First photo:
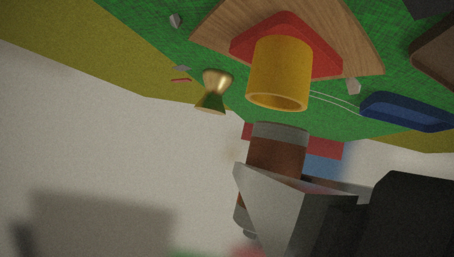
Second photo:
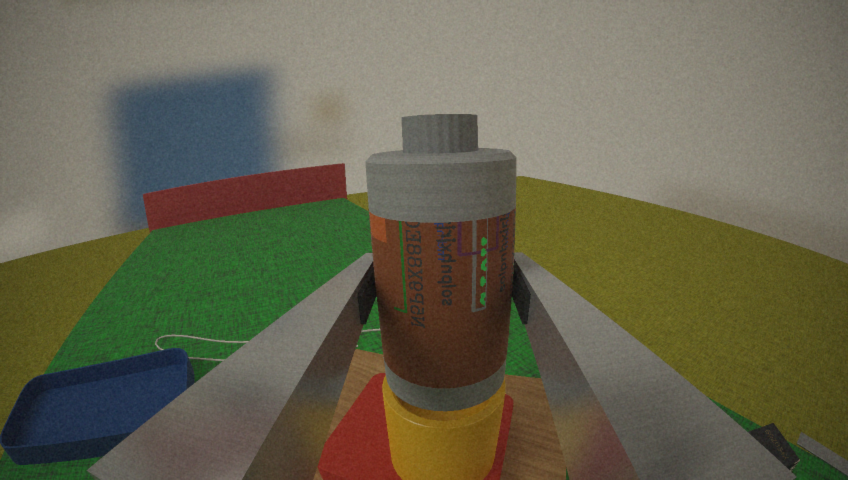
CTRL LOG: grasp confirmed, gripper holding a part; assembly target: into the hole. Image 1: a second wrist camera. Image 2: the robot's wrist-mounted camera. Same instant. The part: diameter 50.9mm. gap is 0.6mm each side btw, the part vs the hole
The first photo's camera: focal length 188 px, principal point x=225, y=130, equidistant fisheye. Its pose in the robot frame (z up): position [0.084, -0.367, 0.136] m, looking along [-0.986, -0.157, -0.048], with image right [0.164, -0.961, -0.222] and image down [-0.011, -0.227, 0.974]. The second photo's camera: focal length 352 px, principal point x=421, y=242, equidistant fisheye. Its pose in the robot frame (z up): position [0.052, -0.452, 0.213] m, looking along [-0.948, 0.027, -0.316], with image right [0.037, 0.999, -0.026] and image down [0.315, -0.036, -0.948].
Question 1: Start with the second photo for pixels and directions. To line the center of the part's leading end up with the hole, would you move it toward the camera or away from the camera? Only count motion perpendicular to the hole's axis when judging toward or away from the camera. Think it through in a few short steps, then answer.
The second photo: leading end at x=445, y=373, hole at x=444, y=382
The first photo: leading end at x=282, y=126, hole at x=275, y=103
Let g be the gap along the axis, d the offset away from the second photo's camera, and s the offset to the right in the second photo
s ≈ 0.5 mm
In the second photo it looks 4.2 mm out along the axis: 0.75 g + 0.66 d = 4.2
In the first photo it looks 19.2 mm out along the axis: 0.97 g + 0.21 d - 0.11 s = 19.2
Solving: g = 24.5 mm, d = -21.5 mm
Answer: Away
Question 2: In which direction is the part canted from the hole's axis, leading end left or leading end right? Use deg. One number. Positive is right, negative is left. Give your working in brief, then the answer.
Leading end at x=445, y=373
50 mm back along its center line: x=443, y=266
If it were straight, that would be at x=446, y=266
The difference has a component of 2.2 px left
At about 2.73 px/mm, that's 2.2 / 2.73 = 0.8 mm
Its back end leans asin(0.8 / 50) = 1° that way, so its leading end points right
Answer: 1
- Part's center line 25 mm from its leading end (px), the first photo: x=276, y=154
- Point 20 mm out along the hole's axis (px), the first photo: x=272, y=122
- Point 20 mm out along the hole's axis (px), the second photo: x=444, y=352
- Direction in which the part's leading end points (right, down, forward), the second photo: [0.04, 0.95, 0.31]
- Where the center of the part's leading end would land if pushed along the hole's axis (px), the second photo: x=444, y=411
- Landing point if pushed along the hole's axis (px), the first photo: x=286, y=100
